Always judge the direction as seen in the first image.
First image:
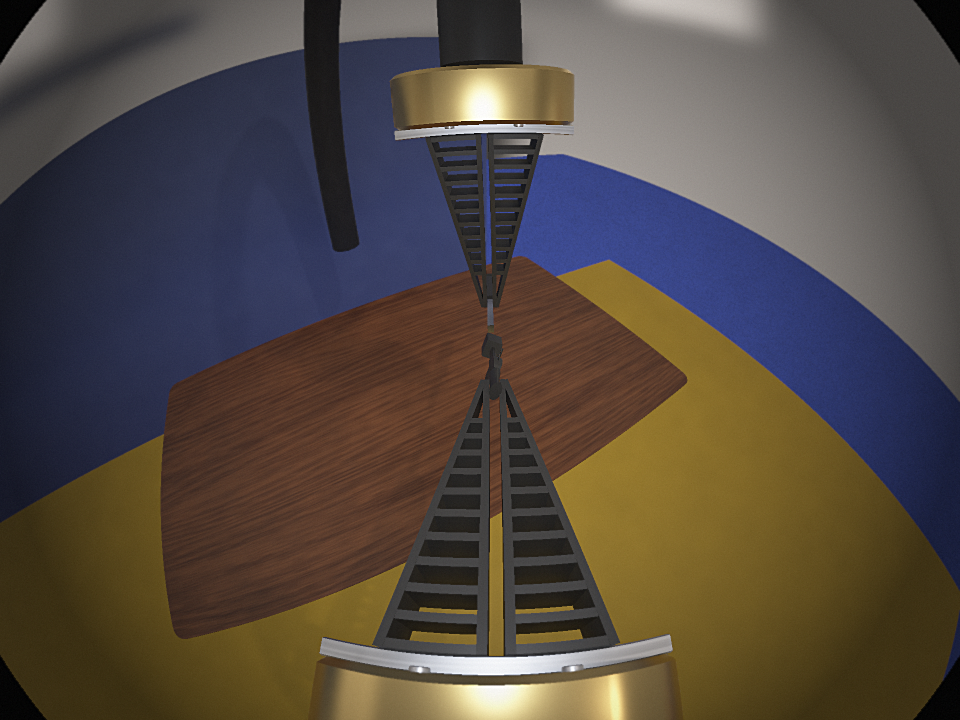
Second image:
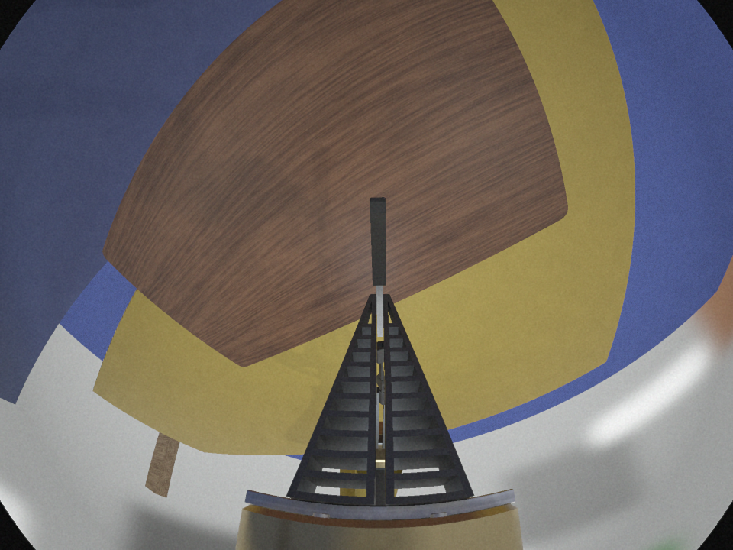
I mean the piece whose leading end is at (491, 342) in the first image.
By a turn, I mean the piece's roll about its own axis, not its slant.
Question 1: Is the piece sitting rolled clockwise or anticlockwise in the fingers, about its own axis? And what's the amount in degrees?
21° clockwise

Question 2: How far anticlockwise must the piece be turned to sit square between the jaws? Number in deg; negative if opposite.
21
